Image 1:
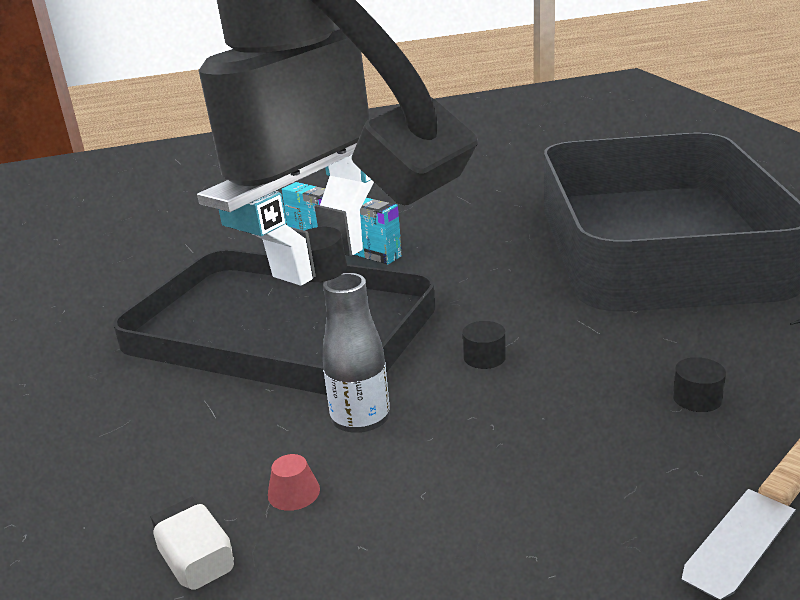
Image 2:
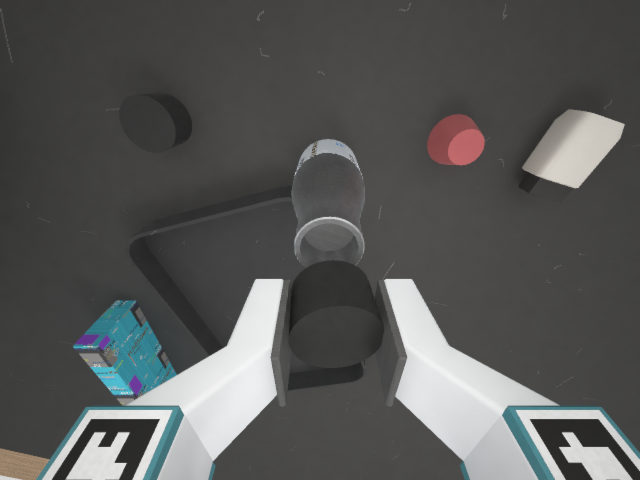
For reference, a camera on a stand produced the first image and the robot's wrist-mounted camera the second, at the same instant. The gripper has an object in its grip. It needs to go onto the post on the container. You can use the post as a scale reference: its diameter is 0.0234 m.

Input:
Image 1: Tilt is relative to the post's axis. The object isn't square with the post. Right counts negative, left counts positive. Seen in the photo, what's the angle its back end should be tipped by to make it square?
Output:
-3°
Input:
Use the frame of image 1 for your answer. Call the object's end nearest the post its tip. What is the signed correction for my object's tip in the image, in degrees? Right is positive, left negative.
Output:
-3°
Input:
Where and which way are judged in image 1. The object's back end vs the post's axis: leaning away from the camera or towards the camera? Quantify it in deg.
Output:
Towards, 3°
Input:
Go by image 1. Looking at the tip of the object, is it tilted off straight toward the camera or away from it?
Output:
Away
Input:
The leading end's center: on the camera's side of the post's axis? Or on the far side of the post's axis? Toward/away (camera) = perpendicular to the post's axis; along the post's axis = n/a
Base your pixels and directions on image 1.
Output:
Far side
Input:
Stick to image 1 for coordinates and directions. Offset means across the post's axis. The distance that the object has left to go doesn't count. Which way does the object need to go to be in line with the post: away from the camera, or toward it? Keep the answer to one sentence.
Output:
It needs to go toward the camera.
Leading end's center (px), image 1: (322, 269)
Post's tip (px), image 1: (344, 282)
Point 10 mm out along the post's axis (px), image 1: (342, 265)
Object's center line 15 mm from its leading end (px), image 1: (317, 246)
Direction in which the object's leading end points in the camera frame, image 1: [0.13, 0.84, 0.52]
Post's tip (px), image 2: (329, 249)
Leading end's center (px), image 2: (330, 291)
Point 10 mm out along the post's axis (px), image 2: (329, 267)
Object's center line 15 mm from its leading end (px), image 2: (335, 326)
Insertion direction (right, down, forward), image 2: [0.02, -0.53, 0.85]
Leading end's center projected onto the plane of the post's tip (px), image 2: (330, 283)
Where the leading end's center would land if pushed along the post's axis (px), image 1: (323, 276)
